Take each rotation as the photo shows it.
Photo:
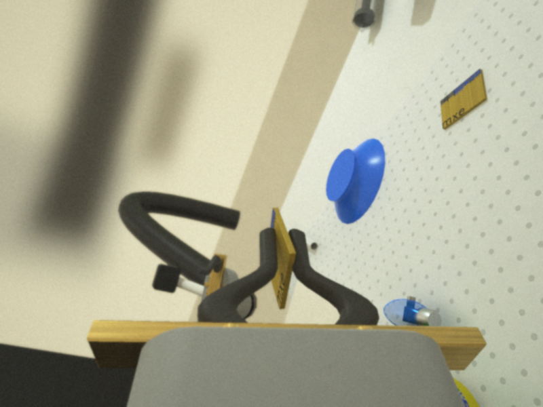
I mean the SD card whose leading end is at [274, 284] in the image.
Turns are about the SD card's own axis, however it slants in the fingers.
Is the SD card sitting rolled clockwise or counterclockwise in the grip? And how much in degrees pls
12° counterclockwise
